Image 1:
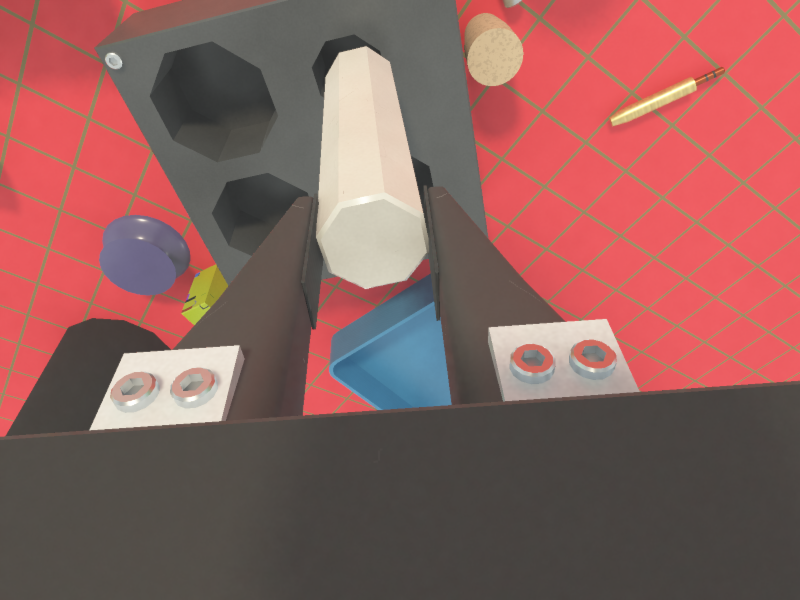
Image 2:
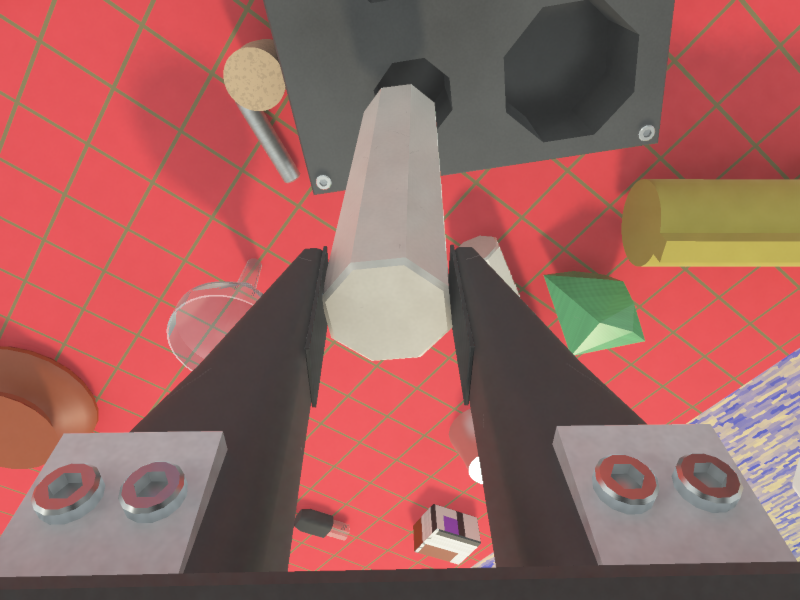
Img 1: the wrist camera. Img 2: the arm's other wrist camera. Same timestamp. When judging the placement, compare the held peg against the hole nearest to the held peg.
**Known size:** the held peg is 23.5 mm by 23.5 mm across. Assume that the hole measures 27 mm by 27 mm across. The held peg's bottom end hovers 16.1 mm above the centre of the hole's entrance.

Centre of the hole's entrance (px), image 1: (349, 73)
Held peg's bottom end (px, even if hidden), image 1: (360, 82)
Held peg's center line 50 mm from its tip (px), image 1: (365, 139)
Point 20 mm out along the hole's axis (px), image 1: (348, 94)
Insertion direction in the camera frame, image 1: [-0.04, -0.67, 0.75]
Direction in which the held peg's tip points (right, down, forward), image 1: [-0.08, -0.64, 0.77]
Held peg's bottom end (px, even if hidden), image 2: (401, 120)
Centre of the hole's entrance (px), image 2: (413, 100)
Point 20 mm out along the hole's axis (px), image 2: (416, 117)
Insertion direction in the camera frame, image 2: [-0.02, -0.57, 0.82]
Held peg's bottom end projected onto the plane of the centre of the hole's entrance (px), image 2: (400, 107)
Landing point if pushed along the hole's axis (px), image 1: (361, 66)
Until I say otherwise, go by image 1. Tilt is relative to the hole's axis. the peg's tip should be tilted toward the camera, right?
yes
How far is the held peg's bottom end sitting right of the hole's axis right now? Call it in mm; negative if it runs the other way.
+4.3
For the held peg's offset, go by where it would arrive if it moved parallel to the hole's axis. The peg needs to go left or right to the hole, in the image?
Left
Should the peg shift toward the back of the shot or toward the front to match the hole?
Toward the back
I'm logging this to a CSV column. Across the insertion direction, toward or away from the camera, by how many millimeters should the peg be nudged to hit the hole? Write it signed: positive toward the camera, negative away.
-3.3
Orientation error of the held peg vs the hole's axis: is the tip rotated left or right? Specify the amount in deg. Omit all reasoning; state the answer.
Left, 2 degrees
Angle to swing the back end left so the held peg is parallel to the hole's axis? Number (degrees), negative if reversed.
+2
